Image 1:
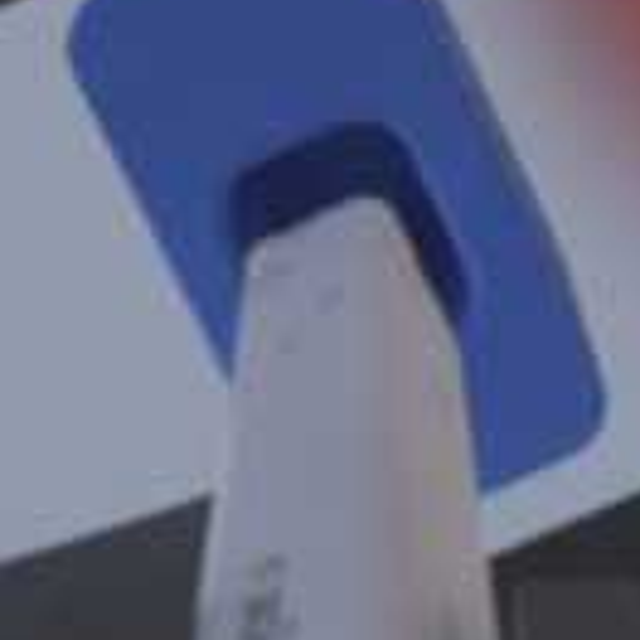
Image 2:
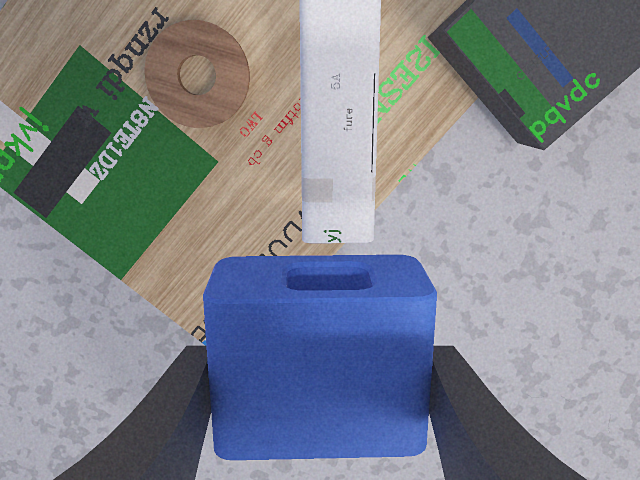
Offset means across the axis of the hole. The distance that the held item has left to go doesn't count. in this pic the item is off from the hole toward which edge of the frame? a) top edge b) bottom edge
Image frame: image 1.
b

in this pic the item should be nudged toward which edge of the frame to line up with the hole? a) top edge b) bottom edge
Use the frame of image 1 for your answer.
a
